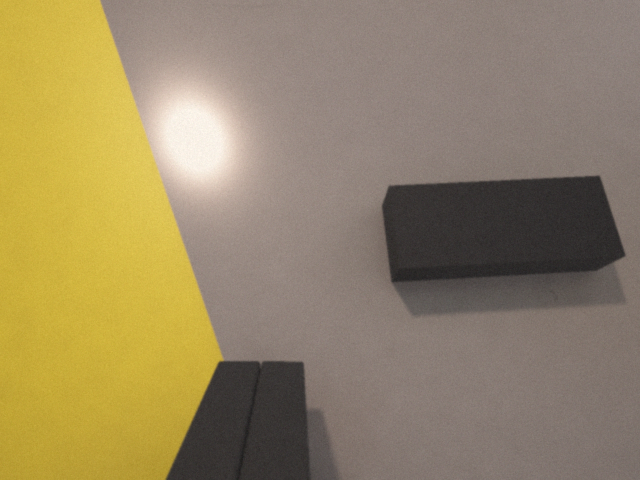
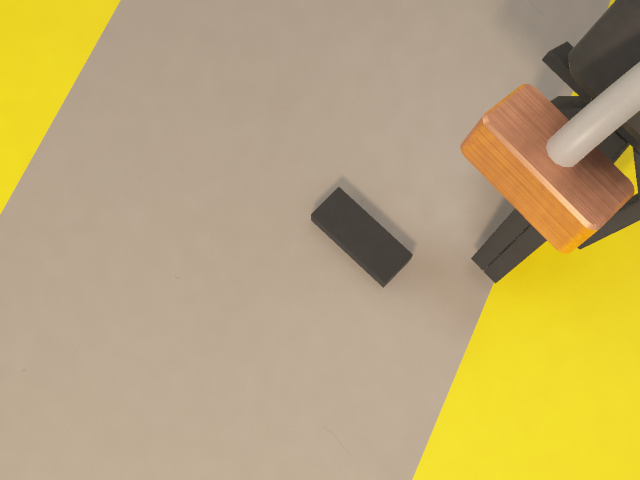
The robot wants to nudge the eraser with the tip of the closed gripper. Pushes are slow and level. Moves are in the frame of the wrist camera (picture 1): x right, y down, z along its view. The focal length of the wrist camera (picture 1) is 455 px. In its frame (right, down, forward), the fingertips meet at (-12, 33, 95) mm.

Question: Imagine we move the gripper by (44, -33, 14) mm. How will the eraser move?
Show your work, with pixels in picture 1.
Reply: The push goes from (261, 396) to (454, 238).
In picture 1, it goes mostly right.
The center of mass is at (495, 229).
The push's line passes above the center of mass.
Pushing right, above the center of mass, turns it clockwise.
Answer: It slides, and turns clockwise by about 25° (seen from above).
